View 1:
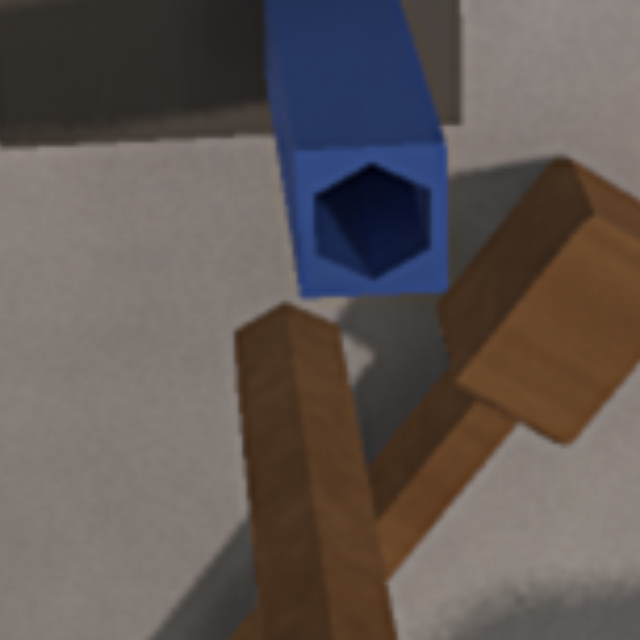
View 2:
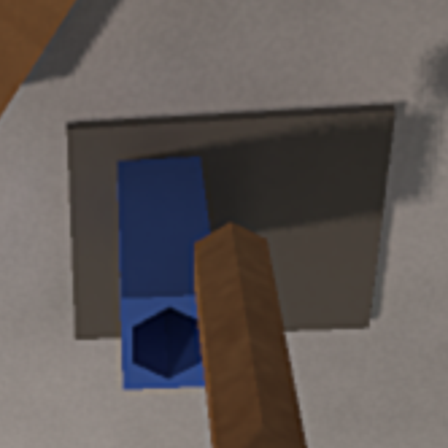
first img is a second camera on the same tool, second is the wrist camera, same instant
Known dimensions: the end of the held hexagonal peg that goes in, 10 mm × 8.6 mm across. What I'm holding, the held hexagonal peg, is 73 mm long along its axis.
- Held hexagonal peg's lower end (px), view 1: (287, 352)
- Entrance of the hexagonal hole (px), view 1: (372, 222)
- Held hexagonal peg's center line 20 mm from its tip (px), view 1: (308, 500)
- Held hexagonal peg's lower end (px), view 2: (229, 259)
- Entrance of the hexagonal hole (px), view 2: (169, 343)
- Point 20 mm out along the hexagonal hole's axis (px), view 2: (175, 433)
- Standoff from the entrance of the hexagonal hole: 0 mm
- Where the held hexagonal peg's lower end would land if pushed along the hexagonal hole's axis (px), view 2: (229, 258)
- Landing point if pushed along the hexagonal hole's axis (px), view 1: (287, 351)

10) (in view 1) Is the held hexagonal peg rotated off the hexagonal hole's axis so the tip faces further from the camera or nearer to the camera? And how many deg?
0°

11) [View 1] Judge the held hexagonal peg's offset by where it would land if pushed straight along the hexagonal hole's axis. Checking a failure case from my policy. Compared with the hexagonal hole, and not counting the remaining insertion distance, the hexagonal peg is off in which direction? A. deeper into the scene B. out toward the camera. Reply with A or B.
A

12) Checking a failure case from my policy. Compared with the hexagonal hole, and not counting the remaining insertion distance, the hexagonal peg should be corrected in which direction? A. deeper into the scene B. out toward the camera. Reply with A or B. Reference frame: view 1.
B

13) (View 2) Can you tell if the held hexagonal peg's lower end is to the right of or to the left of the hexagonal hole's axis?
Right

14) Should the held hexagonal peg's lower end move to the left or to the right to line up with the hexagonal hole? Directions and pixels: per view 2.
Left

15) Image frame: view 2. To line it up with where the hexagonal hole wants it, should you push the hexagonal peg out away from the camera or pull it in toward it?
Push out

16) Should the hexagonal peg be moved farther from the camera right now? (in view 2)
Yes
